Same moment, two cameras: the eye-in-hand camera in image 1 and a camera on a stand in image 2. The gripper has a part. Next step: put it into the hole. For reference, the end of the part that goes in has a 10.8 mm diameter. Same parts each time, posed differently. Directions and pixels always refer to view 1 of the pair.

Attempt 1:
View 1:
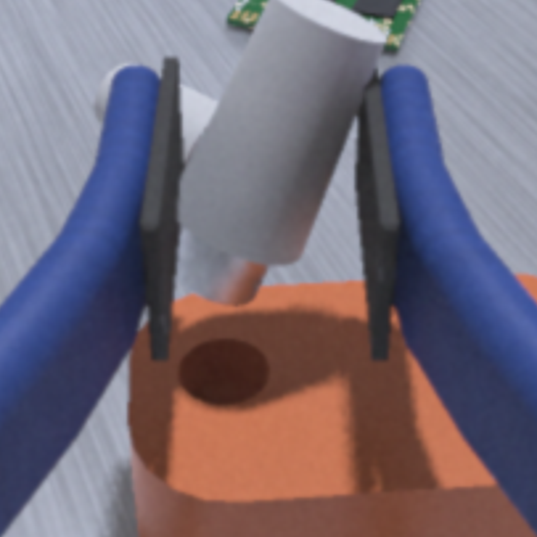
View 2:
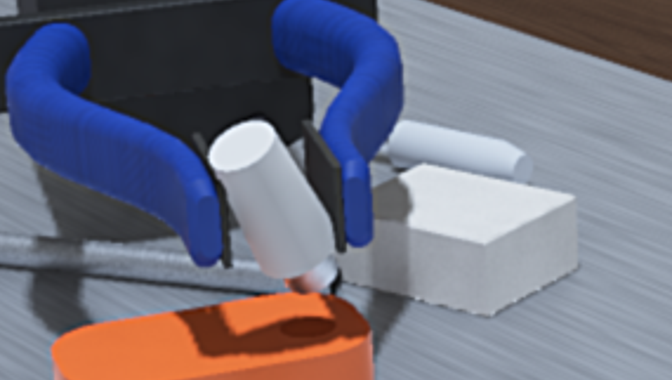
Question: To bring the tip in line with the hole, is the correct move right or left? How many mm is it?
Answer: right, 1 mm

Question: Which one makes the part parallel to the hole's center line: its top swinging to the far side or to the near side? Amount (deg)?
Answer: near side, 14°

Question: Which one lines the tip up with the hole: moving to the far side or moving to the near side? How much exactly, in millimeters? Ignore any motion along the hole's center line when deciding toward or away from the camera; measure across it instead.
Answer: near side, 3 mm

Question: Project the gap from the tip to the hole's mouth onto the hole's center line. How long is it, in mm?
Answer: 12 mm

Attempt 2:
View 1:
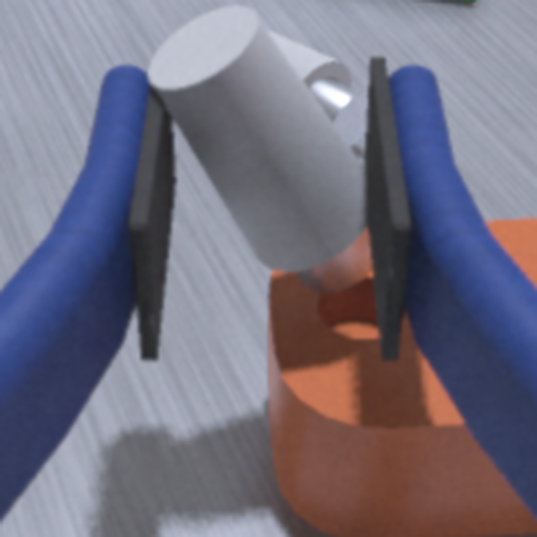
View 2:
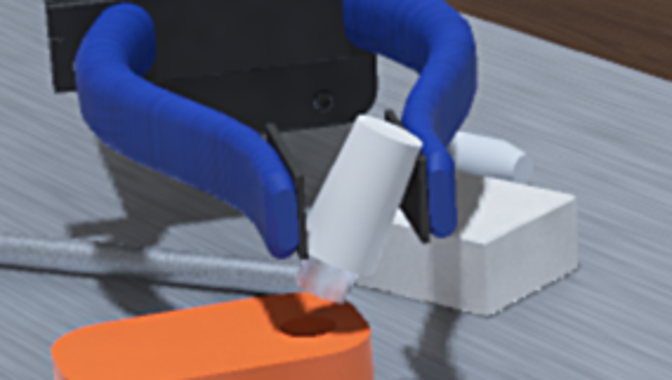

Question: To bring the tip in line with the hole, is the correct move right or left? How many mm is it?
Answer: right, 3 mm

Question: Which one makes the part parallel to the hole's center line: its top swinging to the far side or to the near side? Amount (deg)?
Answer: far side, 3°

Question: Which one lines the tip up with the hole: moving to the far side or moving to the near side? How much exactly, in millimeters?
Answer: 0 mm

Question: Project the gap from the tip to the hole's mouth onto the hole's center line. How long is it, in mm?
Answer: 7 mm
